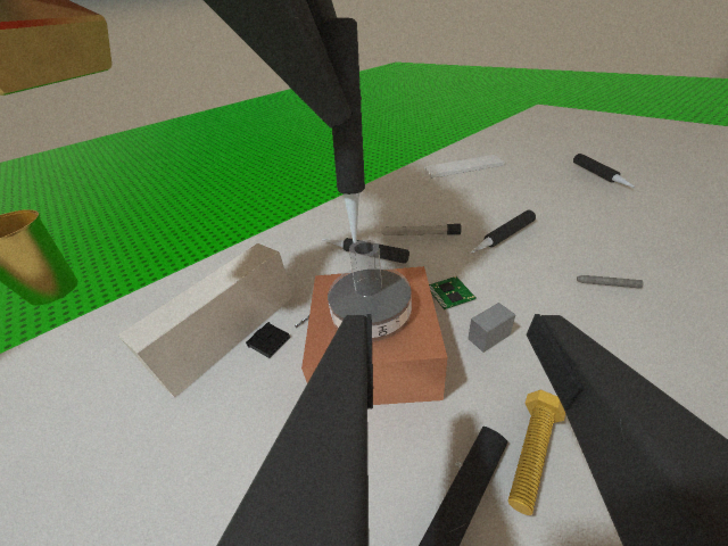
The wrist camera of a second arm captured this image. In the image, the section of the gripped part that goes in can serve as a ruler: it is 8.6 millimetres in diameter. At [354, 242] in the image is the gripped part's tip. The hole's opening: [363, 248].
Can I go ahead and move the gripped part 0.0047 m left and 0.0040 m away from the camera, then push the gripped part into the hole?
No. That move goes the wrong way. Swing the gripped part's top 3° left and 10° toward the camera, pivoting on its tip. Shift the gripped part 0.0047 m right and 0.0040 m away from the camera. Then guide it straight in.

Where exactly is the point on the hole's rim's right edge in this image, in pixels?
[373, 246]

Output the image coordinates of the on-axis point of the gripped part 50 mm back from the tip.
[348, 148]

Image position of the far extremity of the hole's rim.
[363, 242]

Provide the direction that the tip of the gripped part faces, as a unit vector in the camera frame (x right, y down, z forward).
[0.05, 0.87, 0.49]

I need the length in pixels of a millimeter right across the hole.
1.7

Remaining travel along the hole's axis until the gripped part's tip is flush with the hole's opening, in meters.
0.0075 m

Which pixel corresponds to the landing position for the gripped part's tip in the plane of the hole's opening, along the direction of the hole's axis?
[356, 253]
